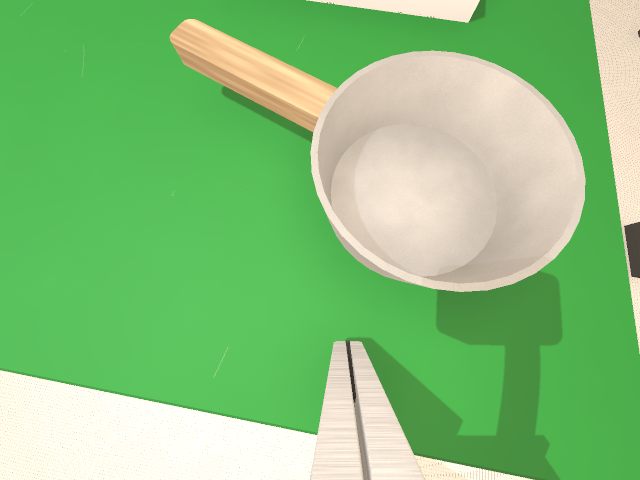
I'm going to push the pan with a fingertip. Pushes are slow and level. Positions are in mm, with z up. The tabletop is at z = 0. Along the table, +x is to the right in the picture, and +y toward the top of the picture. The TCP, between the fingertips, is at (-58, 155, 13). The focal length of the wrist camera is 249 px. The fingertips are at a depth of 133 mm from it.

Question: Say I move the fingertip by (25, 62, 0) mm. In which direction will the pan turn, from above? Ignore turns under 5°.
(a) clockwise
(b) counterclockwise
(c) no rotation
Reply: c
